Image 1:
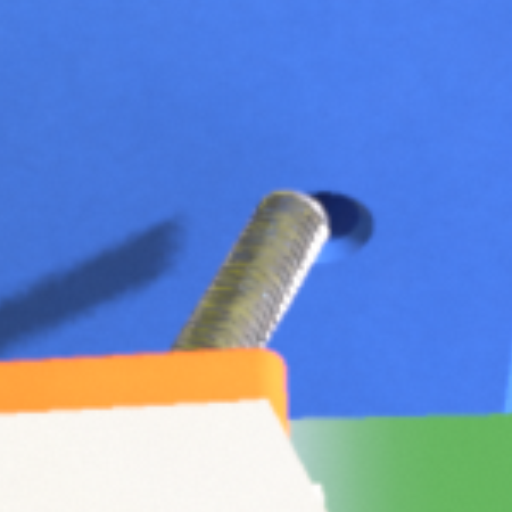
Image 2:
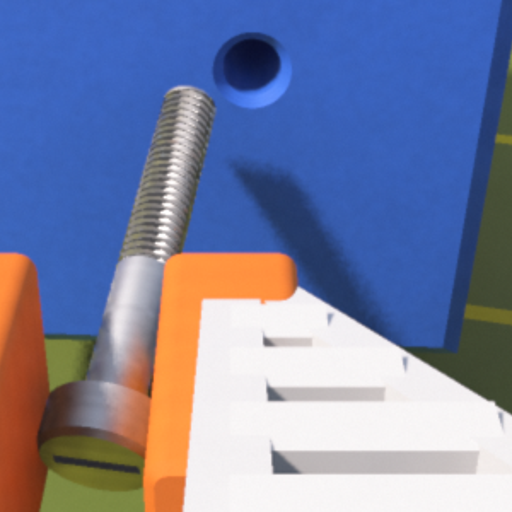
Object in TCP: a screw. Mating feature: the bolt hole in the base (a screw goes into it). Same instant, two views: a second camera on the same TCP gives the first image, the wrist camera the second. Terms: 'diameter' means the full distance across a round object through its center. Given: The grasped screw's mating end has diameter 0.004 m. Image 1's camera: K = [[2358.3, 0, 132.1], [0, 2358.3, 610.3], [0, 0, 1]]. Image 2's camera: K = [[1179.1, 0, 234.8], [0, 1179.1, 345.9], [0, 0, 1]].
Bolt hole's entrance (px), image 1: [319, 228]
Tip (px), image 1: [294, 218]
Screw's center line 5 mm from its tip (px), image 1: [257, 279]
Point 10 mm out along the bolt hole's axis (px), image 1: [327, 377]
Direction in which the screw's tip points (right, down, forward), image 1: [0.40, -0.71, 0.58]
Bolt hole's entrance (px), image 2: [252, 70]
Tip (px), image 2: [190, 104]
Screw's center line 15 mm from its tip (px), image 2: [147, 270]
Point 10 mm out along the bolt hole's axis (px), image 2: [254, 125]
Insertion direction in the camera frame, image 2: [0.00, -0.56, 0.83]
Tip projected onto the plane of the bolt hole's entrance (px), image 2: [191, 88]
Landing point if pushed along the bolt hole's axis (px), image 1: [292, 173]

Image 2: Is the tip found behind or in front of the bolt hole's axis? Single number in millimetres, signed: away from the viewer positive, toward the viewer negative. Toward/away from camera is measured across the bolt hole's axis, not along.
1.5

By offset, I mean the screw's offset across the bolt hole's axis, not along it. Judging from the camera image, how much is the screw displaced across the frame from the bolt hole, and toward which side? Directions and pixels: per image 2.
4.4 mm toward the left

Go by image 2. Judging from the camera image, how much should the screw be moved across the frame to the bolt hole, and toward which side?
4.4 mm toward the right

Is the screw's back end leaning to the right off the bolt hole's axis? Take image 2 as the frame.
No

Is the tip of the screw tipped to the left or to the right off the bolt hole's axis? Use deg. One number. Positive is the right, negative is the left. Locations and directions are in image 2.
9

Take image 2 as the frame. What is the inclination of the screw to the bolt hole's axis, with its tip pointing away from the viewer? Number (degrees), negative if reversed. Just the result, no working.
-23

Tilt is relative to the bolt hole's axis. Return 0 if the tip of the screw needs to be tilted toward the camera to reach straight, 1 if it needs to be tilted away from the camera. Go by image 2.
1

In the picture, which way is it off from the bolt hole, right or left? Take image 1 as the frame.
left

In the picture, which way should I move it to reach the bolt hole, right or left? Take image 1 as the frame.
right
